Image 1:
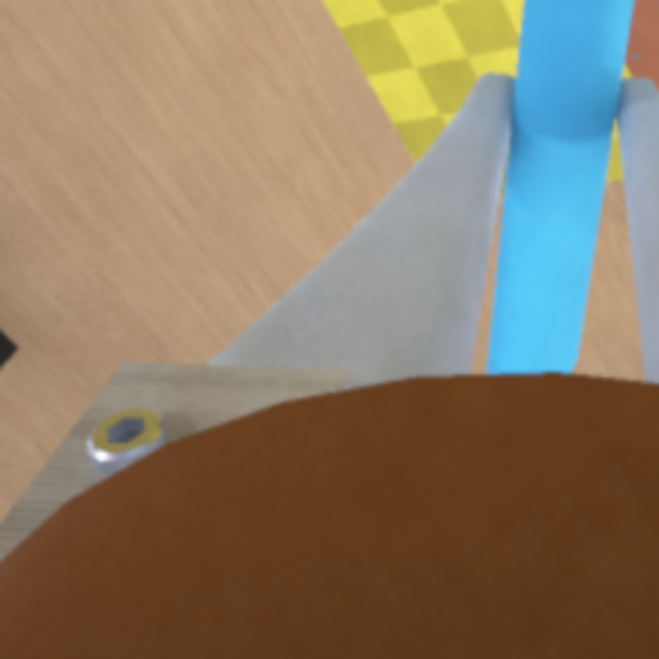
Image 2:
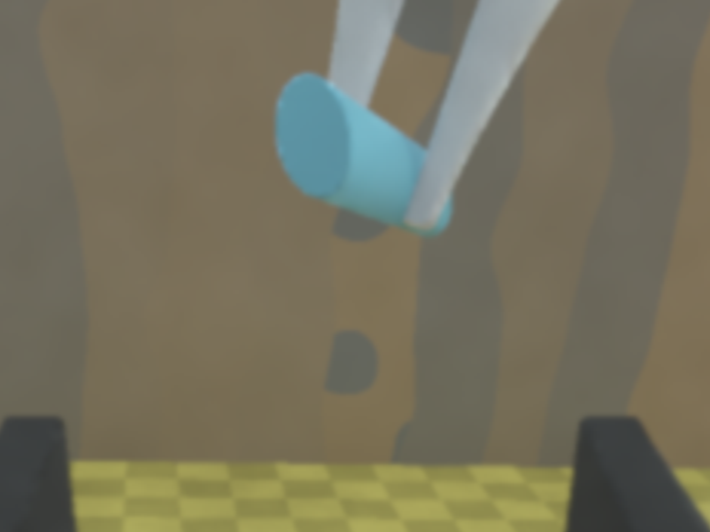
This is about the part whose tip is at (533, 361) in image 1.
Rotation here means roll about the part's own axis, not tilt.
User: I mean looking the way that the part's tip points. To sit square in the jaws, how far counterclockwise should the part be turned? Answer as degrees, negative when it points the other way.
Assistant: 31
